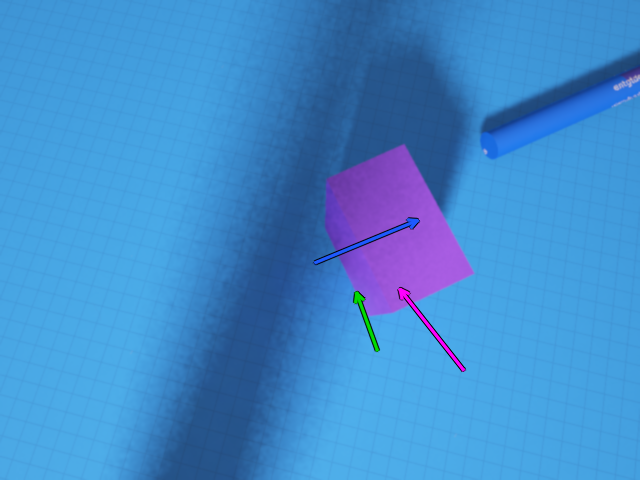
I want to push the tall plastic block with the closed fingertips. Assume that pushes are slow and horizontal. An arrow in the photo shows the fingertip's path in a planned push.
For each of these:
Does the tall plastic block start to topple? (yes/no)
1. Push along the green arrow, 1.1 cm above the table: no
